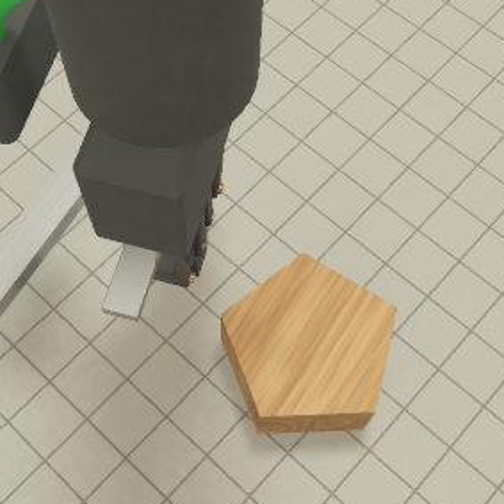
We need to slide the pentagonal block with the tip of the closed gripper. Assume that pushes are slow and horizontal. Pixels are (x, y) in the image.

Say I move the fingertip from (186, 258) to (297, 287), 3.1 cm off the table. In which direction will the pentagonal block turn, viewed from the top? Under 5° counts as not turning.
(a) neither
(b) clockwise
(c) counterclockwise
b
